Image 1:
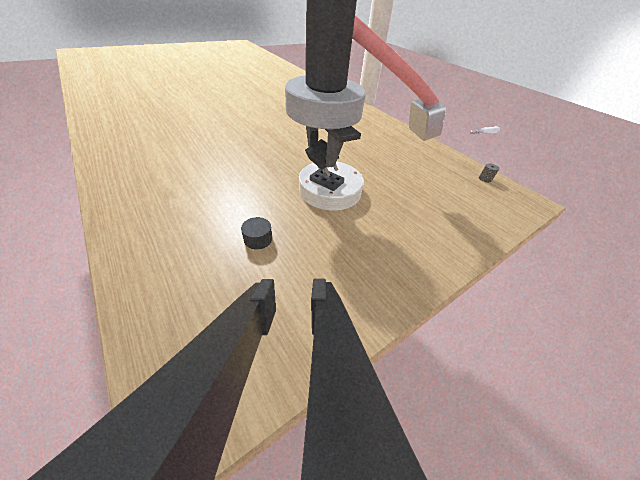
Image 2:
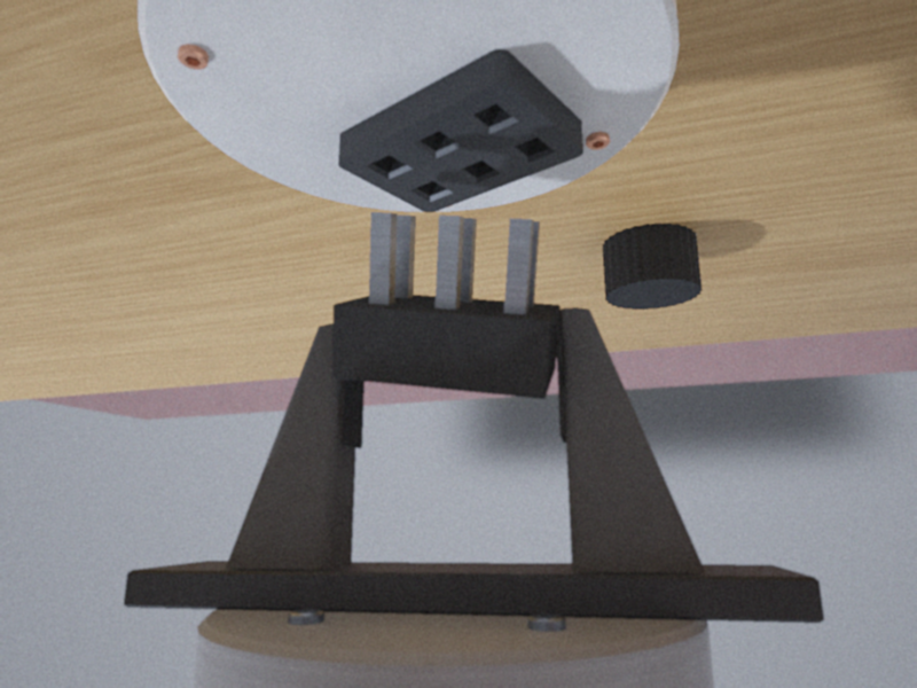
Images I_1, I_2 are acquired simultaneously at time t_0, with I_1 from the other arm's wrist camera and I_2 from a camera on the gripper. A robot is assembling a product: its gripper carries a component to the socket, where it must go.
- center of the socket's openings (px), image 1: (327, 177)
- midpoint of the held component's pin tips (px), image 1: (328, 168)
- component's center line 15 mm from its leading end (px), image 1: (323, 159)
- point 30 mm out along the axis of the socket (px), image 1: (329, 155)
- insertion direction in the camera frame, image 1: [-0.07, 0.66, 0.75]
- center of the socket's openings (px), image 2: (459, 159)
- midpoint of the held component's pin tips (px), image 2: (459, 217)
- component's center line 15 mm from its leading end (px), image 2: (455, 300)
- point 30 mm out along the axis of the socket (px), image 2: (459, 315)
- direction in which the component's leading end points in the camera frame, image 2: [0.05, -0.98, -0.18]
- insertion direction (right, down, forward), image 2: [-0.01, -0.97, 0.25]
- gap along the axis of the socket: 11.6 mm
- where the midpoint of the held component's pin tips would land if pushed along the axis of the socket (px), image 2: (458, 159)
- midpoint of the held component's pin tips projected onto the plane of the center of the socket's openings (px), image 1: (327, 176)
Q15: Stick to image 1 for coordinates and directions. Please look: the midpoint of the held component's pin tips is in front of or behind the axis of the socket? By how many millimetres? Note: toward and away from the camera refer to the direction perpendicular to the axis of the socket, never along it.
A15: 0.0 mm
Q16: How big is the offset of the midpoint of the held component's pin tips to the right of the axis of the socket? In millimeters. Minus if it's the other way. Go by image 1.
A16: 0.0
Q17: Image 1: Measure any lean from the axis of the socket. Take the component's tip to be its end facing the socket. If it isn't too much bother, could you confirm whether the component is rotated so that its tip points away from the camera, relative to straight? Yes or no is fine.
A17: Yes
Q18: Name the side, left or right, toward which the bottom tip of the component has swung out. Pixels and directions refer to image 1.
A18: right
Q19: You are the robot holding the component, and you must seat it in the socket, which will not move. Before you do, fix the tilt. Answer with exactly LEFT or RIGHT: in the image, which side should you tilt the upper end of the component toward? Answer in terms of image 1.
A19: RIGHT
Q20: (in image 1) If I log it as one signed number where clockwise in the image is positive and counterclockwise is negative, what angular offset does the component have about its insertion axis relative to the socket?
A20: 27°
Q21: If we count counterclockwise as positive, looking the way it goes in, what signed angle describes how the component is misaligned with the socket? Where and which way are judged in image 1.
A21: -27°
